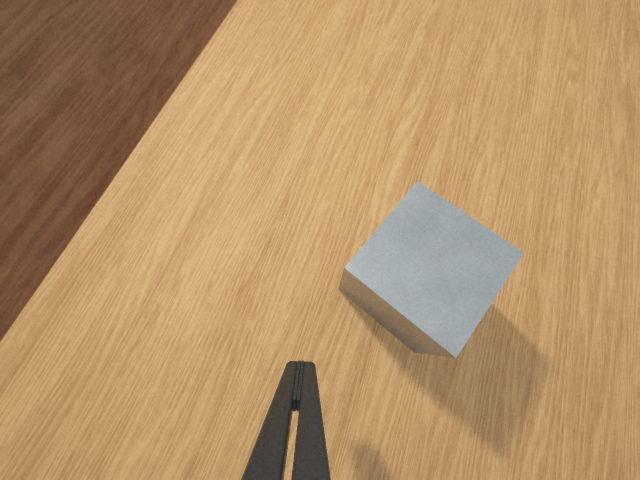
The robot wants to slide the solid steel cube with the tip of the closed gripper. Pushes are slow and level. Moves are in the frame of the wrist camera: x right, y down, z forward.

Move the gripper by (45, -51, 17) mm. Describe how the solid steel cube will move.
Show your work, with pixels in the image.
The push goes from (301, 365) to (387, 256).
In the image, it goes mostly up.
The center of mass is at (415, 274). Projected to the push's height, it's at (426, 266).
The push's line passes left of the center of mass.
Pushing up, left of the center of mass, turns it clockwise.
Answer: It slides, and turns clockwise by about 20° (seen from above).

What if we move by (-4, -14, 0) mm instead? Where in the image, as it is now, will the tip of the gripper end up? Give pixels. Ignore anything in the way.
(292, 336)

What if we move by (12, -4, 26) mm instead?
(325, 337)

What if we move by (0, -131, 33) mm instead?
(304, 117)

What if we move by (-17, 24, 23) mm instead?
(272, 392)

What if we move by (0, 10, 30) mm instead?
(304, 361)

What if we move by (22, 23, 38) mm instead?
(341, 376)
